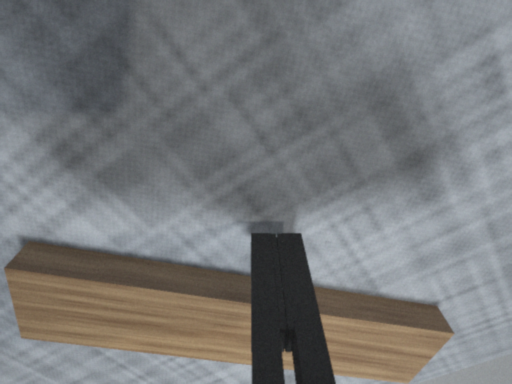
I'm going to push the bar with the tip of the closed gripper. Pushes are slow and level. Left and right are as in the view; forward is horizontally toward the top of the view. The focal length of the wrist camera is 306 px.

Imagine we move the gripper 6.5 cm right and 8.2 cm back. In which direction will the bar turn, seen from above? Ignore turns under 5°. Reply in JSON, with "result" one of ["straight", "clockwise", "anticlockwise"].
{"result": "clockwise"}

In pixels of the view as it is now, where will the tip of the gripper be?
(397, 366)

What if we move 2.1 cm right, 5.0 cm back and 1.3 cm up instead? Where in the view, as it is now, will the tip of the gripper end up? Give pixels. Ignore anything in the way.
(324, 357)

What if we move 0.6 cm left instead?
(257, 244)

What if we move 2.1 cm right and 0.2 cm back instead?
(332, 246)
